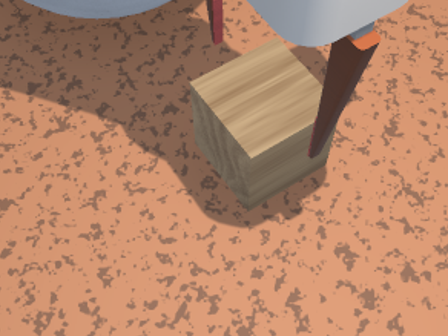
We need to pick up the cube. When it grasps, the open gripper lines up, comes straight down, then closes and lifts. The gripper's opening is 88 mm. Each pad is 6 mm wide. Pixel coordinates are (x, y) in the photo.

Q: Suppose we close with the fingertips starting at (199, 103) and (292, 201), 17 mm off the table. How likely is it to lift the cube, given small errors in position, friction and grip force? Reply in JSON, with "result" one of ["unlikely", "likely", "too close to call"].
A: {"result": "likely"}
